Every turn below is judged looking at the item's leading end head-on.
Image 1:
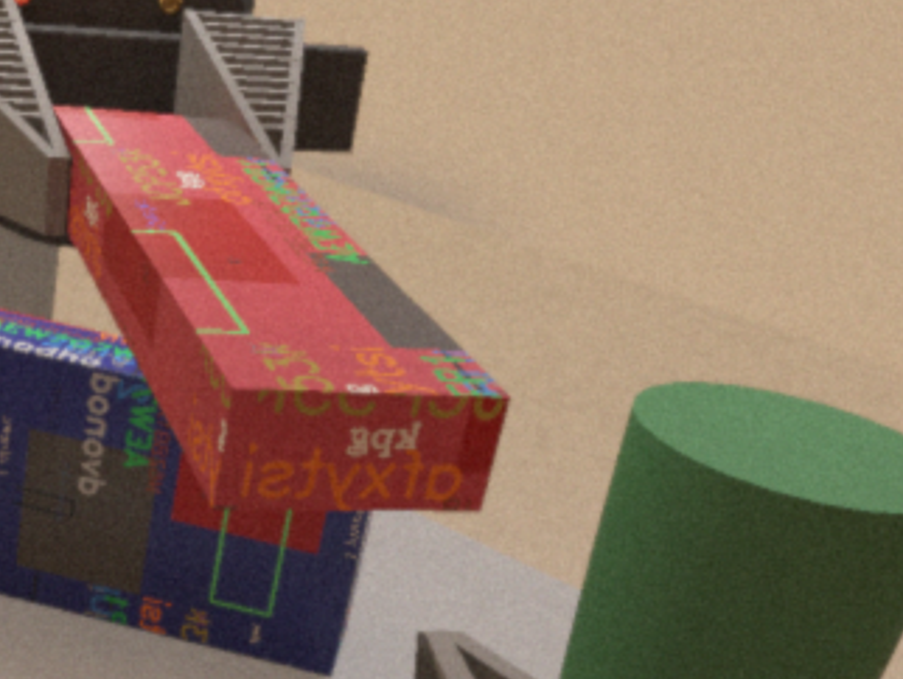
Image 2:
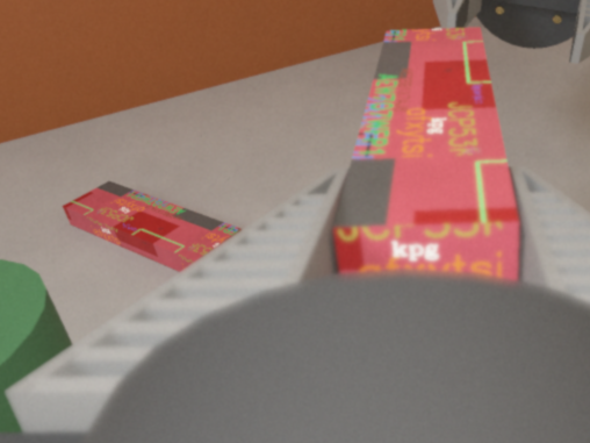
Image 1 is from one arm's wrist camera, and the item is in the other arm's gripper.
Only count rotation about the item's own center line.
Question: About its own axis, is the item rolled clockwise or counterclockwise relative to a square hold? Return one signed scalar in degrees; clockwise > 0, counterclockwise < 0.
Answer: 2
